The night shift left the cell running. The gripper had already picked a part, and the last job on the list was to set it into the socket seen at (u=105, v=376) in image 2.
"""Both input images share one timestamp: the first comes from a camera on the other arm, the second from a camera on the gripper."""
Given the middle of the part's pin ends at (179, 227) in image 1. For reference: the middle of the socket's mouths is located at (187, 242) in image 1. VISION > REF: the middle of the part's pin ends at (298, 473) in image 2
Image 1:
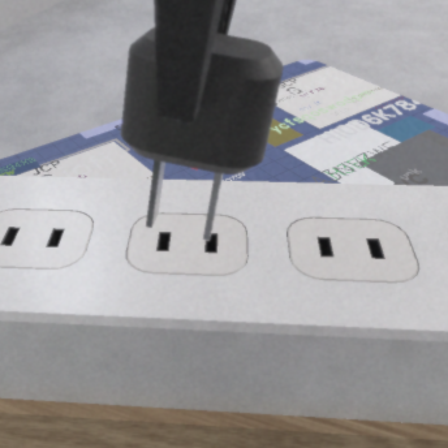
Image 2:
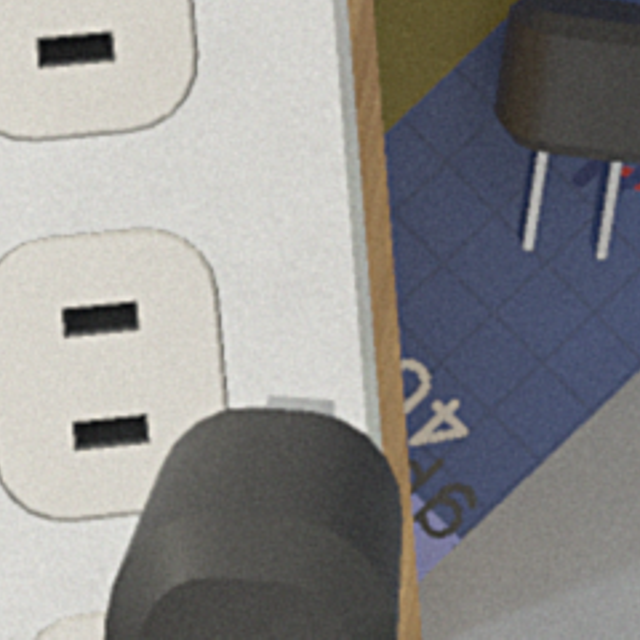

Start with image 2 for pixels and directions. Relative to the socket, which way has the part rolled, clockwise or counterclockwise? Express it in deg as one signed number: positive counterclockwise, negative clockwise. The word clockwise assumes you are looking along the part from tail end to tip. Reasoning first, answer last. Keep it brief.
Across its tip, its midline runs from (265, 470) to (331, 475)
Matched to the socket, that would run from (265, 474) to (331, 471)
So it's rolled about 7° clockwise
Final answer: -7

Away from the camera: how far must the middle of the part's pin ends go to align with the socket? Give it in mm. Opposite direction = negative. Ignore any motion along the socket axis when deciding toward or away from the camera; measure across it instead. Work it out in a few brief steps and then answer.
Image 2: tip at (298, 473), socket at (105, 376)
Image 1: tip at (179, 227), socket at (187, 242)
Let g be the gap along the axis, d the offset away from image 2's camera, and s the offset to the right in image 2
s ≈ 20.2 mm
In image 2 it looks 5.4 mm out along the axis: 0.49 g + 0.87 d - 0.1 s = 5.4
In image 1 it looks 3.2 mm out along the axis: 0.77 g + 0.15 d - 0.62 s = 3.2
Solving: g = 21.1 mm, d = -3.3 mm
Final answer: 3.3

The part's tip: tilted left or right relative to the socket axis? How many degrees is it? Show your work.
Tip at (298, 473)
20 mm back along its center line: (275, 586)
If it were straight, that would be at (303, 619)
The difference has a component of 30.9 px left
At about 12.27 px/mm, that's 30.9 / 12.27 = 2.5 mm
Its tail end leans asin(2.5 / 20) = 7° that way, so its tip points right
Final answer: Right, 7 degrees

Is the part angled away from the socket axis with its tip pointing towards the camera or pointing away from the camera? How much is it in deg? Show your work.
If it were straight, the part would be seen about 32° from end-on
It's seen about 25° from end-on
Its tail end leans 32 - 25 = 7° towards the camera, so its tip points away from the camera
Final answer: Away, 7 degrees

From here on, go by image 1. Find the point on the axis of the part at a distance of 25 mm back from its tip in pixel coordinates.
(196, 123)

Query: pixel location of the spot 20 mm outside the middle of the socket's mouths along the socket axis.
(186, 179)

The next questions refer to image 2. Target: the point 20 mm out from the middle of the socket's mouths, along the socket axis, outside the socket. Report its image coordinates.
(83, 488)

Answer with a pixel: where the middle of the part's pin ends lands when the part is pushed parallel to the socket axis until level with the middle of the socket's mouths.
(294, 358)

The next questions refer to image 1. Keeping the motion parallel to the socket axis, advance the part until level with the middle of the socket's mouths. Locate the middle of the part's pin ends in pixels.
(181, 296)

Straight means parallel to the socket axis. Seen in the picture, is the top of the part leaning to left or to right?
right
